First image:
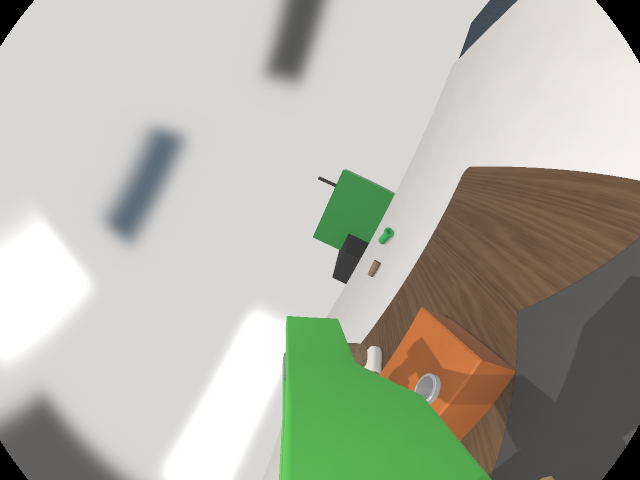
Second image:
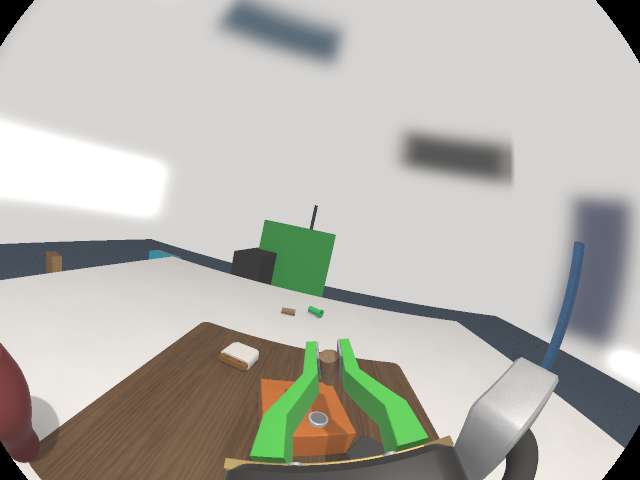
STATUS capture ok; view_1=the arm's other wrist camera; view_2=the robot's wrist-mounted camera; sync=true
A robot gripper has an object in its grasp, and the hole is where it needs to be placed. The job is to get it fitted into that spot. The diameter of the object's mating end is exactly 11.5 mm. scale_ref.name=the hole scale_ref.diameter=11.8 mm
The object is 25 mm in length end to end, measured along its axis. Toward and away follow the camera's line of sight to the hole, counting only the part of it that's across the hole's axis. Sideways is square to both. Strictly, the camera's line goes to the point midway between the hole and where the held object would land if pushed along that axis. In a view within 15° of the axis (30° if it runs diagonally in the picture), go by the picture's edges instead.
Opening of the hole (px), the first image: [424, 388]
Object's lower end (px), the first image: [362, 355]
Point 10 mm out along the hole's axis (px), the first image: [406, 383]
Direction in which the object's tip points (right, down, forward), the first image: [0.99, 0.10, 0.14]
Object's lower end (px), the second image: [329, 380]
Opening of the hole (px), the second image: [318, 417]
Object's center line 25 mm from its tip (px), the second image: [328, 355]
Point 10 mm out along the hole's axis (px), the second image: [321, 408]
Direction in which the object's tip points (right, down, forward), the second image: [0.06, 0.95, 0.30]
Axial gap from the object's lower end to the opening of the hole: 32 mm
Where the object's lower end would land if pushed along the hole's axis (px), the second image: [319, 411]
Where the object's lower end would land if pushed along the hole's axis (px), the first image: [422, 375]

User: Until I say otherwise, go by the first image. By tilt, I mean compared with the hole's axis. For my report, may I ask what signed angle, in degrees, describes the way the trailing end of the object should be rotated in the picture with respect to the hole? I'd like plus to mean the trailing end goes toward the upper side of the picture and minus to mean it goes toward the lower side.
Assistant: +22°

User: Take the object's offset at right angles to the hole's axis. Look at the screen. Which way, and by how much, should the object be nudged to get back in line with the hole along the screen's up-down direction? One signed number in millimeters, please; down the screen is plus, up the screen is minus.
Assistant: +6 mm

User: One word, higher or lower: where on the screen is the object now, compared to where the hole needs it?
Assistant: higher

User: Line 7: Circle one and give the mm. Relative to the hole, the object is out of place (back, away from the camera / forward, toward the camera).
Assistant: Back, away from the camera, 5 mm
